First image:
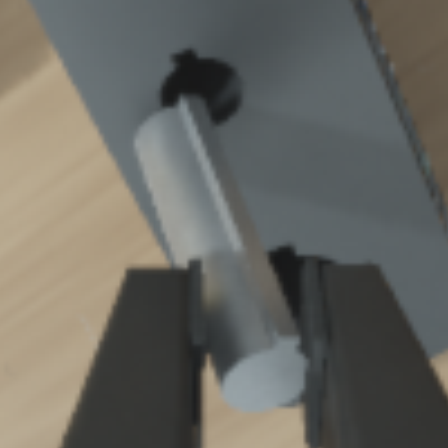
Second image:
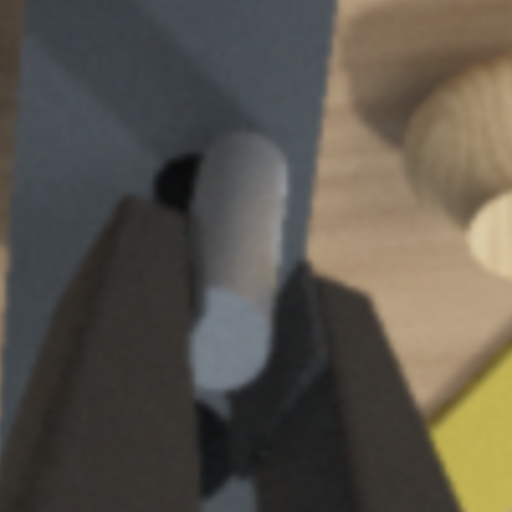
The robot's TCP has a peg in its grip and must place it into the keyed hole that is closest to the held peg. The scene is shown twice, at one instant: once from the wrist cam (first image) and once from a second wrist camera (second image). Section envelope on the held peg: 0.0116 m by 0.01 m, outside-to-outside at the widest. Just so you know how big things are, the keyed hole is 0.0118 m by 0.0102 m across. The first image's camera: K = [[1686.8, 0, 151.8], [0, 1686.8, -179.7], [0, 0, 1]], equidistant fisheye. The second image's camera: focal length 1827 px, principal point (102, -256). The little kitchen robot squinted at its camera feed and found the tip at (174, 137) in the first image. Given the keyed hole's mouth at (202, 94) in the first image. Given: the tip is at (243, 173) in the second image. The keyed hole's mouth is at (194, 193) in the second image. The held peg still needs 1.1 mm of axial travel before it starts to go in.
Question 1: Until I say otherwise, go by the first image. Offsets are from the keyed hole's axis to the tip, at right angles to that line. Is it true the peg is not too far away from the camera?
No
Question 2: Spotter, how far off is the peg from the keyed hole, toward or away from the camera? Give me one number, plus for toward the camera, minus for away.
-5.1 mm
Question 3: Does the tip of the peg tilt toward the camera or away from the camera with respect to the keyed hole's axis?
Toward
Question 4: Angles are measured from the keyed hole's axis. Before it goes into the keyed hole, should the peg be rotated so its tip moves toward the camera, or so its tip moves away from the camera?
It should be rotated so its tip moves away from the camera.
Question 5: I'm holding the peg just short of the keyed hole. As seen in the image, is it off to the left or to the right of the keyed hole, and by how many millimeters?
To the left, 4.3 mm
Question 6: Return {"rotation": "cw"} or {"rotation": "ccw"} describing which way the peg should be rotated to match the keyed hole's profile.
{"rotation": "ccw"}
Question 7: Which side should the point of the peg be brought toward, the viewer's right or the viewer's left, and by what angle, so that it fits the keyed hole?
The viewer's right, 8°
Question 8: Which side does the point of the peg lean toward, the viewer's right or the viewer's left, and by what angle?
The viewer's left, 8°
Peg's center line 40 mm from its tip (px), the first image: (262, 371)
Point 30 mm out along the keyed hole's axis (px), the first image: (228, 244)
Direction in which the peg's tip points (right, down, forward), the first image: [-0.23, -0.49, 0.84]
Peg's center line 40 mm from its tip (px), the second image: (216, 332)
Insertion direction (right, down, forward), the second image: [0.04, -0.30, 0.95]
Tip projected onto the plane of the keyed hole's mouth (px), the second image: (243, 168)
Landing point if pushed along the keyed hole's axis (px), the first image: (173, 132)
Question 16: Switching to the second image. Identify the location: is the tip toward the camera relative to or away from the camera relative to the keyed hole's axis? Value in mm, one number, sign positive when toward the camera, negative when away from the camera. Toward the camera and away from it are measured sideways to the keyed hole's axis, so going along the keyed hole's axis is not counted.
3.2
